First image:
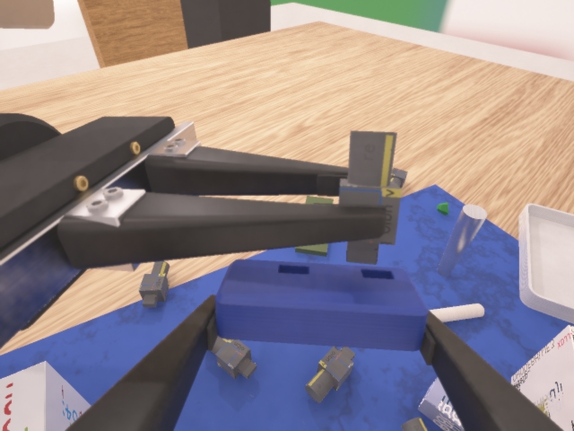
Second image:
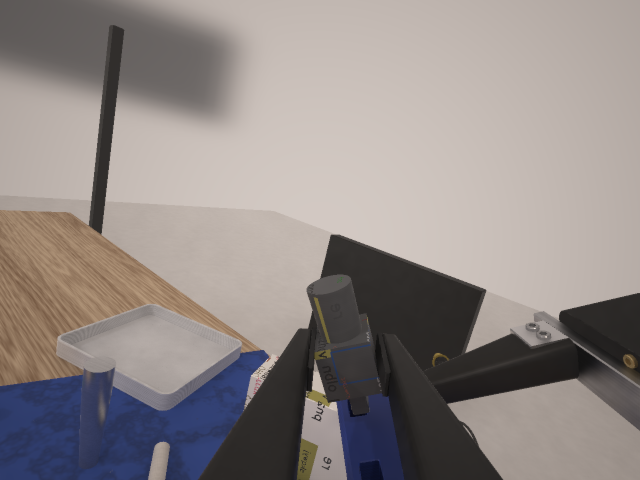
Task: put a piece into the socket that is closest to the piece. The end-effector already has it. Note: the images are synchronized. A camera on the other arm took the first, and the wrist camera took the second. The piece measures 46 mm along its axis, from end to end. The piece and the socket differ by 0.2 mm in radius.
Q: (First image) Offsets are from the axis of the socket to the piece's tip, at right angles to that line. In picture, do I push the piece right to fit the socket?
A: Yes

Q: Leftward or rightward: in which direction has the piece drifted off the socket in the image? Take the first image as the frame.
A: Leftward

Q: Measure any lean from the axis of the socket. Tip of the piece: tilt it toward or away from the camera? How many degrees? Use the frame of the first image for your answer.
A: Away, 7°

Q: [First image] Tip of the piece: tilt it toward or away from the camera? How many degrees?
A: Away, 7°

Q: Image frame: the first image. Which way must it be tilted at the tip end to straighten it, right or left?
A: left

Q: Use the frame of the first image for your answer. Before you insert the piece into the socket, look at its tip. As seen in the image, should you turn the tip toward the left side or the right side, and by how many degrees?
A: The left side, 2 degrees

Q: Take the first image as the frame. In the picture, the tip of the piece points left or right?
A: right

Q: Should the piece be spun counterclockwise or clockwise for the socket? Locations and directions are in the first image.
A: Counterclockwise

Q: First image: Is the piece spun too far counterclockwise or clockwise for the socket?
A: Clockwise

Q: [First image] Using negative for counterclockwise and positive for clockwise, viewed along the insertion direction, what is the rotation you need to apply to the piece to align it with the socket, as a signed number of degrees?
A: -7°

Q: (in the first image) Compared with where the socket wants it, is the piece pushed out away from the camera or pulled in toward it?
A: Pulled in

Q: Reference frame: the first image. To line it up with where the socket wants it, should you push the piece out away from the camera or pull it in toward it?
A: Push out
